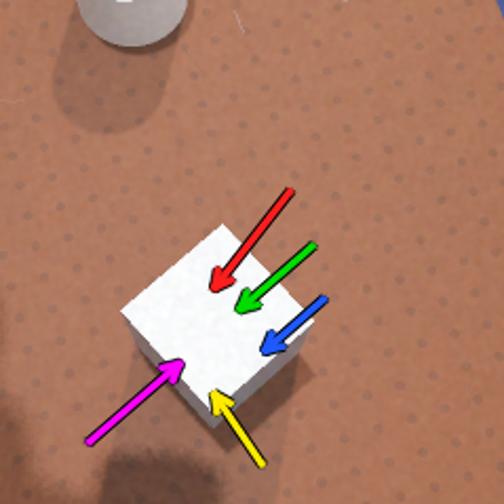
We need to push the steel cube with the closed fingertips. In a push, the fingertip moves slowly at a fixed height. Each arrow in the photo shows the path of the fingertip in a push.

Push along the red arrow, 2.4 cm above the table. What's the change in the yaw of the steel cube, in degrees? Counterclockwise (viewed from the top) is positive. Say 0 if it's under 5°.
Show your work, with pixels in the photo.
The push goes from [289, 191] to [214, 288].
In the photo, it goes mostly down.
The center of mass is at [217, 333].
The push's line passes left of the center of mass.
Pushing down, left of the center of mass, turns it counterclockwise.
Answer: 15
